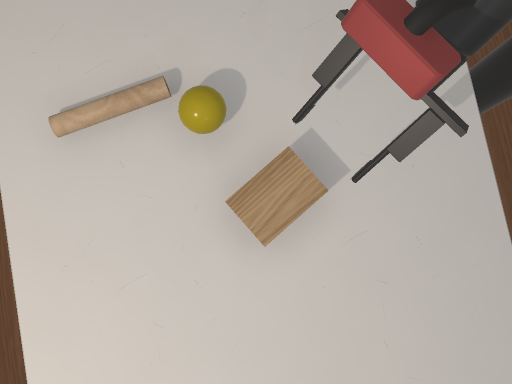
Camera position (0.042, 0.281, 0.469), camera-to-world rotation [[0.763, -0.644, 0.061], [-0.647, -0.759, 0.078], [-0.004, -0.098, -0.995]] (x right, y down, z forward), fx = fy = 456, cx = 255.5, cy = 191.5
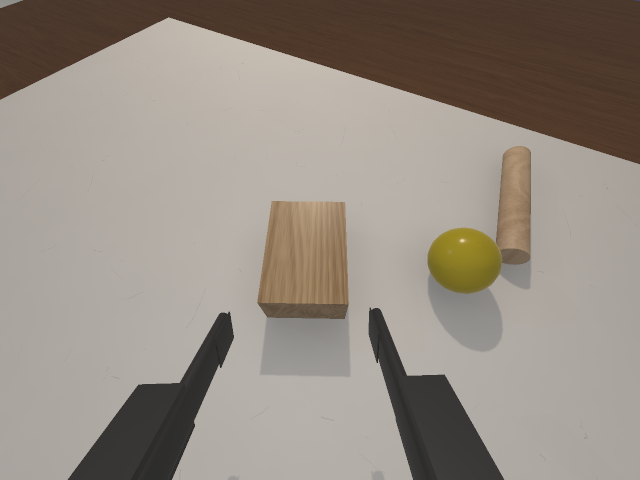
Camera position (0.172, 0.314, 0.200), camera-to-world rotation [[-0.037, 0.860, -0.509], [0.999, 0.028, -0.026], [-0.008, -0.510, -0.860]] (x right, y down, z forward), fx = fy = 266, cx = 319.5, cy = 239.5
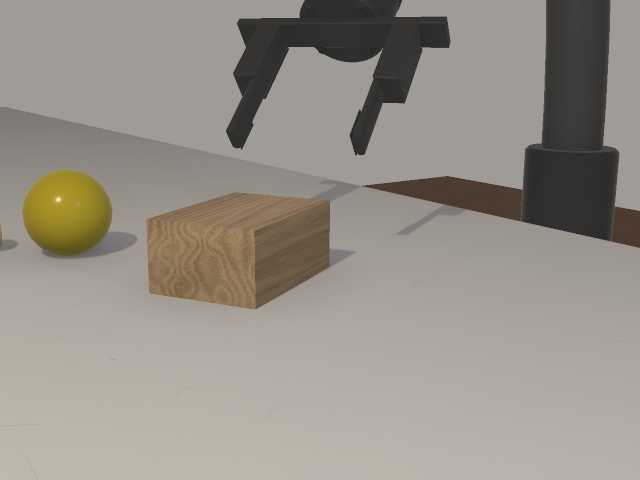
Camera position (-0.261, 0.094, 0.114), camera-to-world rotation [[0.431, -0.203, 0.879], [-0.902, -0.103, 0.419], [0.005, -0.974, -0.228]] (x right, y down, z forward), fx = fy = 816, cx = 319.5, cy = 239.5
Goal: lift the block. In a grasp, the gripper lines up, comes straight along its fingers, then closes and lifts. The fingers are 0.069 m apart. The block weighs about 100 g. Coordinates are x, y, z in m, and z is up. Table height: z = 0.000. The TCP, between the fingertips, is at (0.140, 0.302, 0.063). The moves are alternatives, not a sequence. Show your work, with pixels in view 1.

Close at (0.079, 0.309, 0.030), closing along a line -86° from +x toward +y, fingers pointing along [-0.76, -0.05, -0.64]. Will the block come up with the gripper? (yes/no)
Open fingertips: (243, 165) and (293, 216)
Their height above the table: 0.030 m
Way in: a finger hits the block at (307, 202).
Answer: no

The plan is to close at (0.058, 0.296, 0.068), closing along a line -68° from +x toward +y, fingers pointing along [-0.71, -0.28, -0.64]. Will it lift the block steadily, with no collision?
Open fingertips: (226, 194) and (296, 231)
Their height above the table: 0.068 m
Way in: clear.
Between the pads: nothing. They close 0.034 m to the side of it.
Answer: No
